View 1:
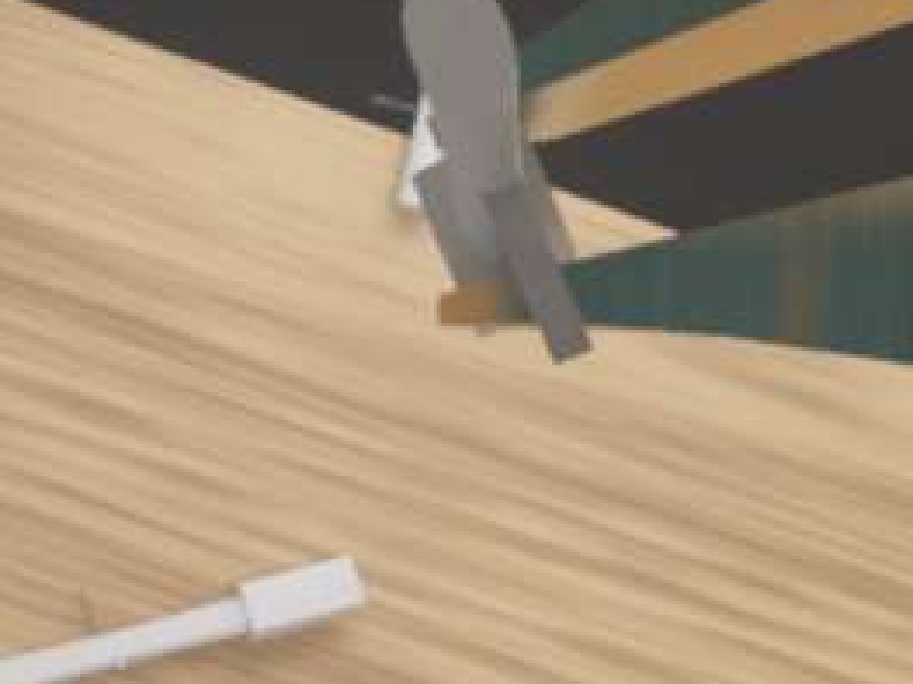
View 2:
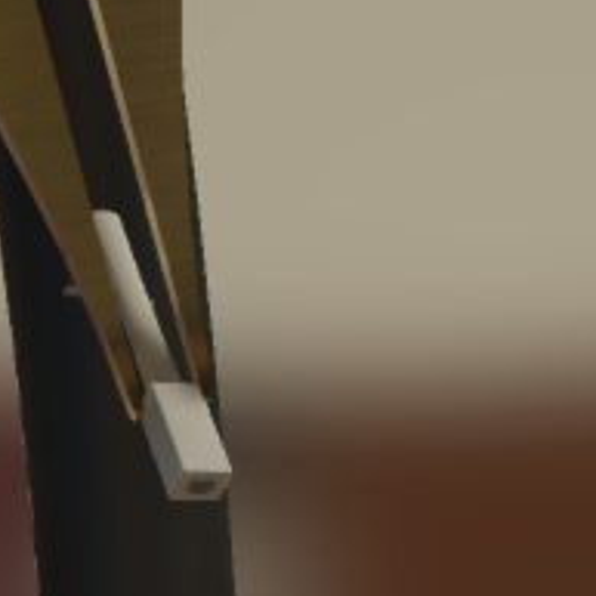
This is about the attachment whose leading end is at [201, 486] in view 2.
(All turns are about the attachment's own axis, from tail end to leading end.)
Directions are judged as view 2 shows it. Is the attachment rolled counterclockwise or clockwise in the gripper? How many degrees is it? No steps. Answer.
Clockwise, 23°

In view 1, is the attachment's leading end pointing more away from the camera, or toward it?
Away

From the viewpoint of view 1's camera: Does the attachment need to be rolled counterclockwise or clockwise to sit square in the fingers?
Clockwise

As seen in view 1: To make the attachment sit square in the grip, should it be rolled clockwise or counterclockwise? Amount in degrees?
Clockwise, 23°

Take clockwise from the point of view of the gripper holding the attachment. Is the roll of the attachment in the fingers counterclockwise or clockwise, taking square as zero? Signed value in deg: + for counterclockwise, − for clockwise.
23
